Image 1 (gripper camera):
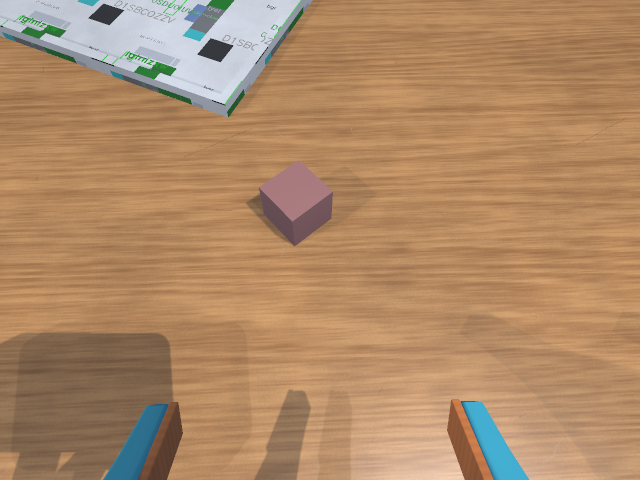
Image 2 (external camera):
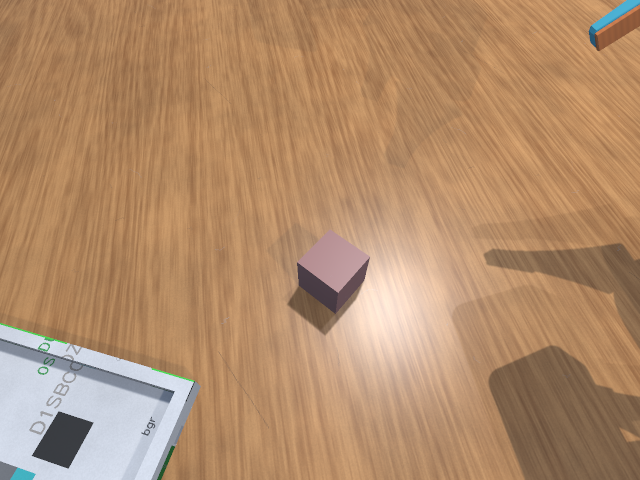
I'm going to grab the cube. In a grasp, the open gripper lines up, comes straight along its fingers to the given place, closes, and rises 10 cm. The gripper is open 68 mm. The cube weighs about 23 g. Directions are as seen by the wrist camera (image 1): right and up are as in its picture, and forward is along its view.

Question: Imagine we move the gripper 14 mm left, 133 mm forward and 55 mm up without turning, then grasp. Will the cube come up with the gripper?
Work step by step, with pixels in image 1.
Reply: Open fingertips: (230, 222) and (355, 221)
Their height above the table: 27 mm
Way in: clear.
The fingers overlap it by 3 mm from their tips.
They meet a corner or a slope.
That's too steep for friction to hold.
Answer: No

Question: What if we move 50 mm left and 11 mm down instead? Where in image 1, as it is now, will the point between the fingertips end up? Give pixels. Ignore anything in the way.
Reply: (120, 458)

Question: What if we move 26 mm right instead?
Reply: (416, 415)
